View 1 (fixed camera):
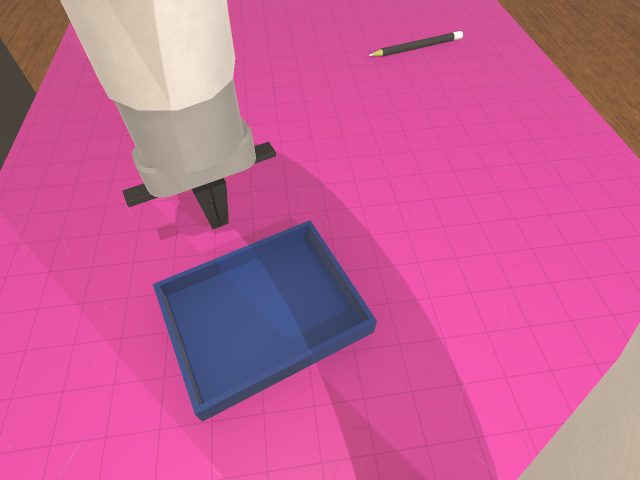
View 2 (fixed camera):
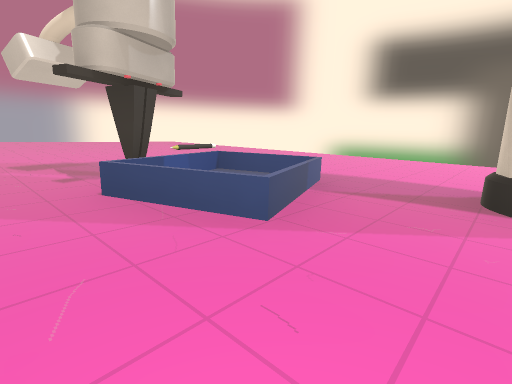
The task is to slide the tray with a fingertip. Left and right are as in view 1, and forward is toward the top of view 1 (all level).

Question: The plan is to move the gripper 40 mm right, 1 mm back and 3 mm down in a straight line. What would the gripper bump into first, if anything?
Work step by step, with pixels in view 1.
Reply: Path of the gripper's tip: (219, 225) to (264, 228)
Height above the table: 11 mm to 8 mm
Nothing is in the way.
Answer: Nothing
